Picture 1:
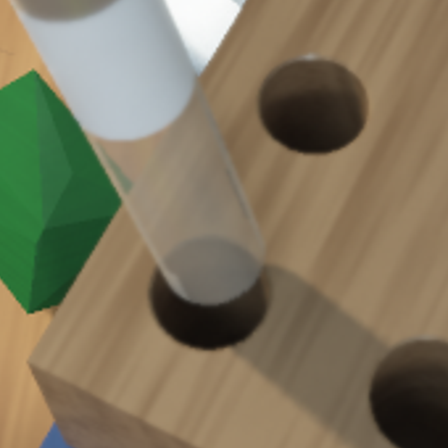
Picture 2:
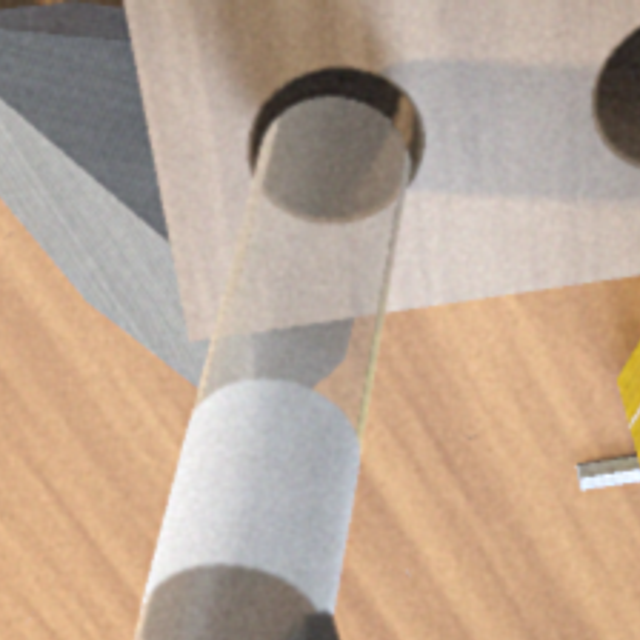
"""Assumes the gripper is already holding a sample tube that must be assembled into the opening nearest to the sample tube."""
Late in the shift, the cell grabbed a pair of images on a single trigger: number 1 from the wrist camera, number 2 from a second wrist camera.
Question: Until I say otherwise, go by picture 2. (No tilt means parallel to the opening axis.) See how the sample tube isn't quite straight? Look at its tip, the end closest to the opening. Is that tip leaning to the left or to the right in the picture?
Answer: Right
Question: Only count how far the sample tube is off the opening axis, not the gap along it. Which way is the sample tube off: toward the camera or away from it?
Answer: Toward the camera, 2.3 mm.
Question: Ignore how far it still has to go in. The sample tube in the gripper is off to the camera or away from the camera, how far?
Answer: To the camera, 2.3 mm.
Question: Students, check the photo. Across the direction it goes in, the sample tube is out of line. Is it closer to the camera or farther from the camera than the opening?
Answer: Closer
